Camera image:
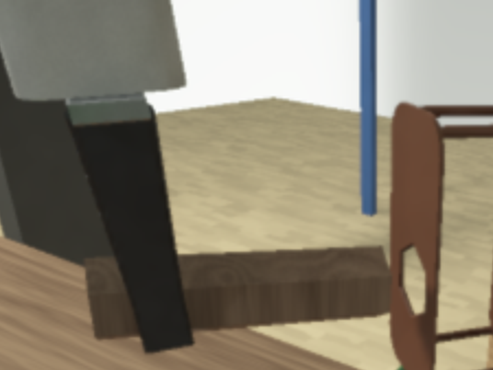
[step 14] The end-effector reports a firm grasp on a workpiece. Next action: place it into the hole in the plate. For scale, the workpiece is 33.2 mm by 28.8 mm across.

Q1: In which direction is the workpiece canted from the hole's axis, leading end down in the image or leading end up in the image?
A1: Down

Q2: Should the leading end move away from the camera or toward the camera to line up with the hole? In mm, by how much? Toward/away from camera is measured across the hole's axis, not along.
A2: Hard to tell from this view: somewhere between 1.0 mm away and 13.0 mm away. A closer look or another angle would help.
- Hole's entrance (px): (411, 281)
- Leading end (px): (380, 282)
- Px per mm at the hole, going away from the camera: 0.8
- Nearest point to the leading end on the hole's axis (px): (378, 284)
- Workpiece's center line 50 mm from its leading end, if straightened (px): (265, 295)
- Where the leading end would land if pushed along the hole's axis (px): (413, 278)
